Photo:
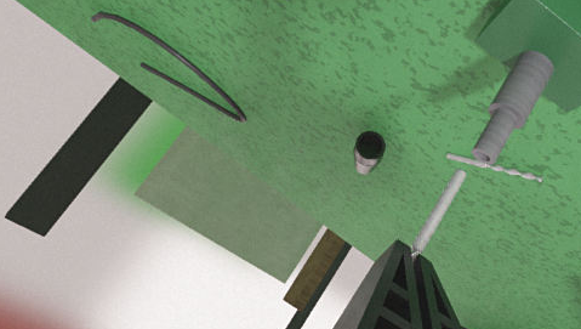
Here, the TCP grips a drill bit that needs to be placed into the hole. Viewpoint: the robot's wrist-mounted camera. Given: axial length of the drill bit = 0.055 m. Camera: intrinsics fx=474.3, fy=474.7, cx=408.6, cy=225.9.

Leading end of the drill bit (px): [461, 171]
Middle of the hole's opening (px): [483, 156]
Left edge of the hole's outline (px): [476, 152]
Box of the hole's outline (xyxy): [476, 152, 490, 161]
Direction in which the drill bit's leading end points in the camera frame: [0.50, -0.84, 0.23]
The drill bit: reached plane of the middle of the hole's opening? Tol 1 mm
No
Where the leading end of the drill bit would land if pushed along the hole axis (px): [479, 140]
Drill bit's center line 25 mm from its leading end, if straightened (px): [415, 251]
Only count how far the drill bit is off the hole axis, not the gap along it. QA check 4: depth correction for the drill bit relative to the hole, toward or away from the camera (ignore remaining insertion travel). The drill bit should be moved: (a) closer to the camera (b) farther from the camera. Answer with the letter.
b
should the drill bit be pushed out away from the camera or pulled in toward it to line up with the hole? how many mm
pushed out away from the camera, 8 mm
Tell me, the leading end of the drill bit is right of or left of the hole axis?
Left
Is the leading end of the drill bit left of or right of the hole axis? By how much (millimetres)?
Left, 3 mm
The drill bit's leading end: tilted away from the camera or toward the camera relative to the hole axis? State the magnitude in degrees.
0°
